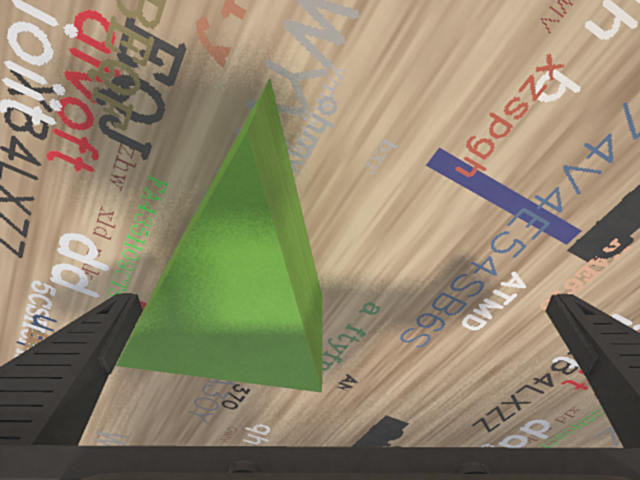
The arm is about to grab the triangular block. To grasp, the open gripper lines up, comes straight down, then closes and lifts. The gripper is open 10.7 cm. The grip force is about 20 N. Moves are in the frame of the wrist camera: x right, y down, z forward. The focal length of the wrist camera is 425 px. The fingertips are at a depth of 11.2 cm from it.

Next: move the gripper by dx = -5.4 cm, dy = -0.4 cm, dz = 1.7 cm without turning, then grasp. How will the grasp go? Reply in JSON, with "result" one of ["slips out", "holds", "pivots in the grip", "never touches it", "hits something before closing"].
{"result": "holds"}

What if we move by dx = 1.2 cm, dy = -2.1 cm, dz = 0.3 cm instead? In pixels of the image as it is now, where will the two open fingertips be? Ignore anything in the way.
[188, 222] and [585, 222]

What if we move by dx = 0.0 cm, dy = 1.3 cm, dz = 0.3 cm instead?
[145, 348] and [541, 349]

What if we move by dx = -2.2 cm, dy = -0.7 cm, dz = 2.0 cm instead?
[95, 271] and [440, 271]
